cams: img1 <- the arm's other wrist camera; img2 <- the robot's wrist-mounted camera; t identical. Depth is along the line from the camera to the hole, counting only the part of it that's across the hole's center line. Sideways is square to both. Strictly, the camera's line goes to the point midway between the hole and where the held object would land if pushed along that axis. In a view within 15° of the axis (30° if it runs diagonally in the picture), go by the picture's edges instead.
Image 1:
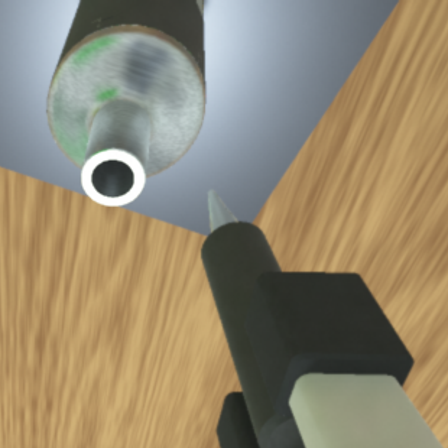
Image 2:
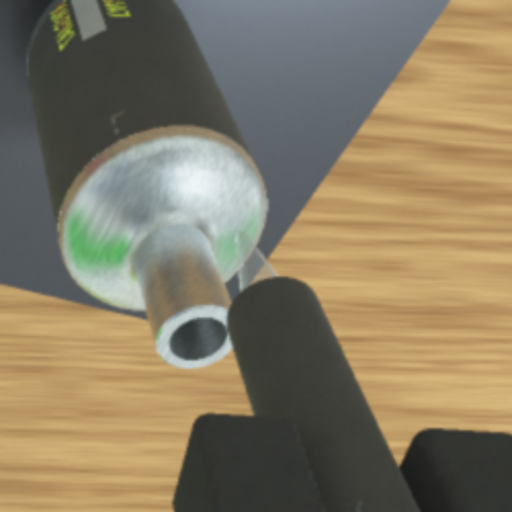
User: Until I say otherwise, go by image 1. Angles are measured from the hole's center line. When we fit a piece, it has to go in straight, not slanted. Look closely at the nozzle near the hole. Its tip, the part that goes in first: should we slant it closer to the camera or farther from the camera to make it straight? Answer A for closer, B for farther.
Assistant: A

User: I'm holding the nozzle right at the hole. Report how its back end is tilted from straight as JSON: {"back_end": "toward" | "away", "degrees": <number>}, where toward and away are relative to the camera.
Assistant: {"back_end": "toward", "degrees": 5}

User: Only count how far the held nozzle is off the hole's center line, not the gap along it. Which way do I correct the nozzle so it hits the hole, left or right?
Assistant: left

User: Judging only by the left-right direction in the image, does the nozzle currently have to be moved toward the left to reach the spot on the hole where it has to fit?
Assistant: Yes

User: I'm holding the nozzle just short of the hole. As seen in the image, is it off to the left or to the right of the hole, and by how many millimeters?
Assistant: To the right, 22 mm

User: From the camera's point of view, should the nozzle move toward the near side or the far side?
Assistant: Toward the near side.

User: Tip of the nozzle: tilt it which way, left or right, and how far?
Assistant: 8° to the right

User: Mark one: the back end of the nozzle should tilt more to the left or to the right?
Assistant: left
